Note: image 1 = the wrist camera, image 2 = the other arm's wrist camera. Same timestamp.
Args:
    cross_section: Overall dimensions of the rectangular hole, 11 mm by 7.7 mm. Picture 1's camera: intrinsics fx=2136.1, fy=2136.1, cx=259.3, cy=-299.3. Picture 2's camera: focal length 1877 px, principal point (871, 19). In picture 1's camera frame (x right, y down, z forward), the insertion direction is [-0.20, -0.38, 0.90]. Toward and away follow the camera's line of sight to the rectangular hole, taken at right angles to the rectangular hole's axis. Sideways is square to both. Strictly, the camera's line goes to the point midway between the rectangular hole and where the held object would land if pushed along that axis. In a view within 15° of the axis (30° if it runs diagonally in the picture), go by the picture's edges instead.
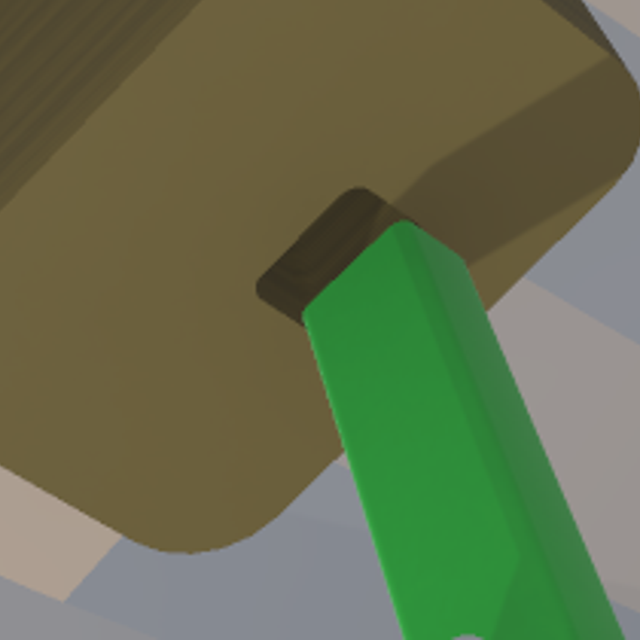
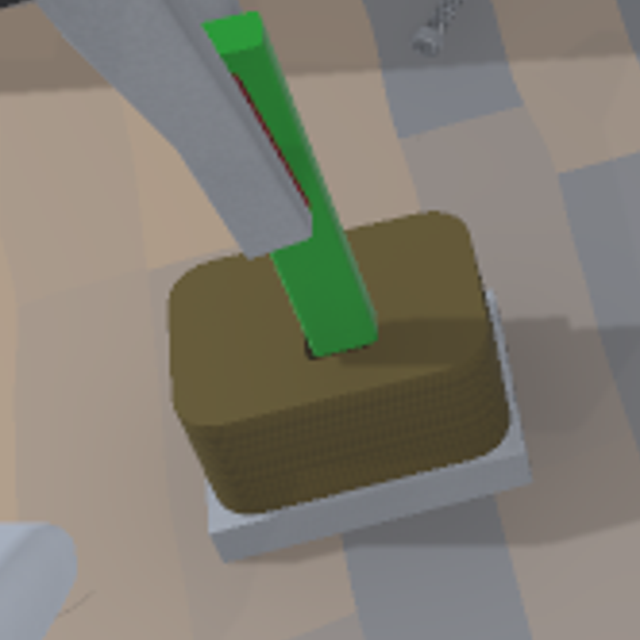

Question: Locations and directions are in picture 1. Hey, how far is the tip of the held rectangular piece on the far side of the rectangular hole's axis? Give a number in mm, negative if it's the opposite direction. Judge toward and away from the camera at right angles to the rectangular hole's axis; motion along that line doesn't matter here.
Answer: 1.2
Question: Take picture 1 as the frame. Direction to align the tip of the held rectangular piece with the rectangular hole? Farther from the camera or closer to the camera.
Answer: Closer
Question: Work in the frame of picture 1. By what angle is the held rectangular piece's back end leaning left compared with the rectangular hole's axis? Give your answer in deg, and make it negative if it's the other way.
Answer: 1.2
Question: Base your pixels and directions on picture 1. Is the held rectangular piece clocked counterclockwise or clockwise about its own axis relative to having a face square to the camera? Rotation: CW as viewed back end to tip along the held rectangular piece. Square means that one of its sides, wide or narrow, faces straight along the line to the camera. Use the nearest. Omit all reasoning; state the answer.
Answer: Counterclockwise
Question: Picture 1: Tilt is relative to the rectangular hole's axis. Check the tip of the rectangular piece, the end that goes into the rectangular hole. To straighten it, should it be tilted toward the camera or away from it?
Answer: Away from it
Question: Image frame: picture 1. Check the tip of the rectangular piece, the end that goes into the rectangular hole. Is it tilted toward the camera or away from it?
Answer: Toward the camera
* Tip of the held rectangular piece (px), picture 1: (384, 290)
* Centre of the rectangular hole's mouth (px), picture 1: (340, 262)
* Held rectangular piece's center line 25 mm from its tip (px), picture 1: (489, 575)
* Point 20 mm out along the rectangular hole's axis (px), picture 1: (418, 466)
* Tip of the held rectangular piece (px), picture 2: (344, 332)
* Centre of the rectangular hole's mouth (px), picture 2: (339, 334)
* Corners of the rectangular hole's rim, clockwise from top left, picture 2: (302, 324), (371, 308), (376, 345), (306, 362)
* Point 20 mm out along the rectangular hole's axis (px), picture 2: (311, 257)
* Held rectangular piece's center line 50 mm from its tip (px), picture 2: (260, 127)
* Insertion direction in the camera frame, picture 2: [0.01, 0.72, 0.70]
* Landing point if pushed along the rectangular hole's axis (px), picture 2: (348, 343)
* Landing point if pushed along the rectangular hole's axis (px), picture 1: (373, 263)
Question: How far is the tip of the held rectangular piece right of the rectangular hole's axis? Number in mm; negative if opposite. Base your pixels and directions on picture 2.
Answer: 0.9
